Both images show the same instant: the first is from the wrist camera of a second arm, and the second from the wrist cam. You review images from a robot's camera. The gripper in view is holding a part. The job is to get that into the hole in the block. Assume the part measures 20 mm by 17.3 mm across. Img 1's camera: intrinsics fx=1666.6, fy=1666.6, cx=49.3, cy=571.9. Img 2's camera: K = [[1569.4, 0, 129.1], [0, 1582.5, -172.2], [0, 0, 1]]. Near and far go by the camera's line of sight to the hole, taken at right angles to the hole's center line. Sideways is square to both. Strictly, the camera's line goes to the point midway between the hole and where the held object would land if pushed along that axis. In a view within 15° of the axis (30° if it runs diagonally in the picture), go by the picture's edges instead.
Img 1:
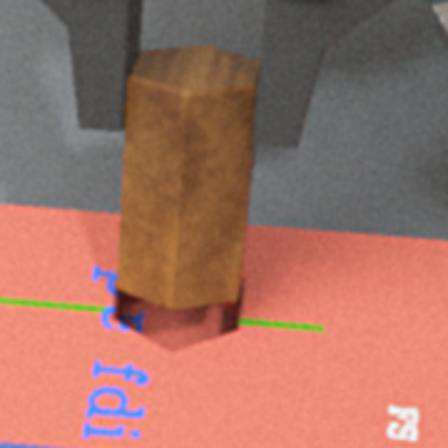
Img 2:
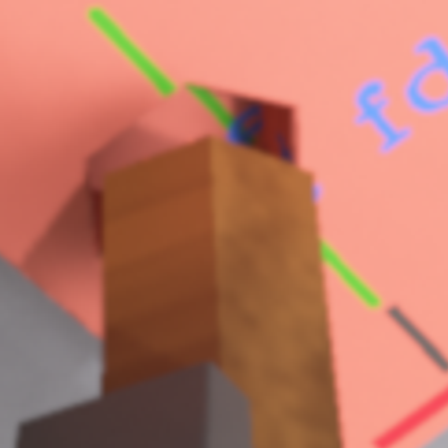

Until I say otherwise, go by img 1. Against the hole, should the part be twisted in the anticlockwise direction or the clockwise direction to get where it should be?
anticlockwise

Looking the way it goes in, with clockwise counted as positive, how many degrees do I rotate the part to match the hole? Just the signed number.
-3

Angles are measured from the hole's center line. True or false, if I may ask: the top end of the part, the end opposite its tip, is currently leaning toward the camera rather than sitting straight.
False

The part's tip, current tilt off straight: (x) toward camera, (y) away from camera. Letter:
x
